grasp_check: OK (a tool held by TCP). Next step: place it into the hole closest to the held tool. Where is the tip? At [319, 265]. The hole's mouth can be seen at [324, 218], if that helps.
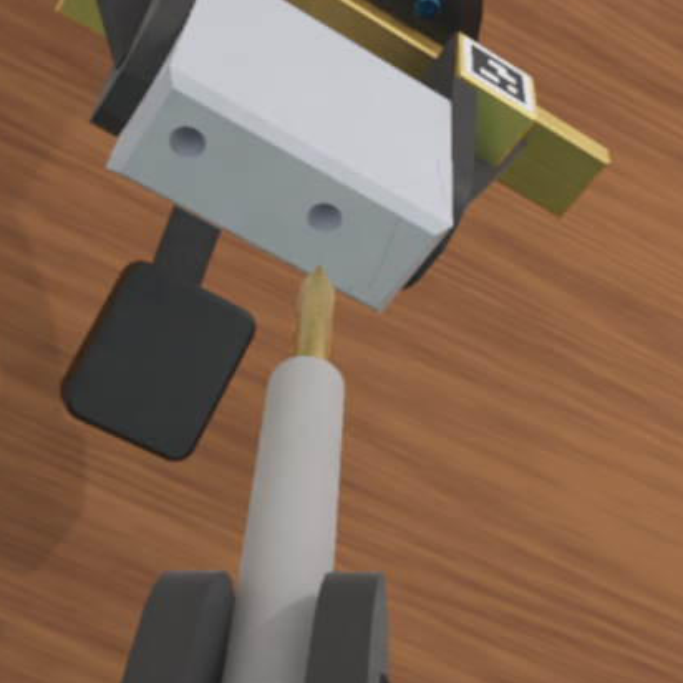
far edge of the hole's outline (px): [322, 232]
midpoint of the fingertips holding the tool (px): [285, 601]
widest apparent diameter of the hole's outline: 35 px
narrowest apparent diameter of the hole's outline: 29 px
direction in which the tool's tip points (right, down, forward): [-0.05, -0.44, 0.89]
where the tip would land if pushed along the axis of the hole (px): [324, 228]
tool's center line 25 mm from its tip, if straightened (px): [302, 385]
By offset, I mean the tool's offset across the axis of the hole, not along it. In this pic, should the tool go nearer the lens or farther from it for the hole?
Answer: Nearer
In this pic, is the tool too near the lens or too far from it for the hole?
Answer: Too far
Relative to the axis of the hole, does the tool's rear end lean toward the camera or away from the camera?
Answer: toward
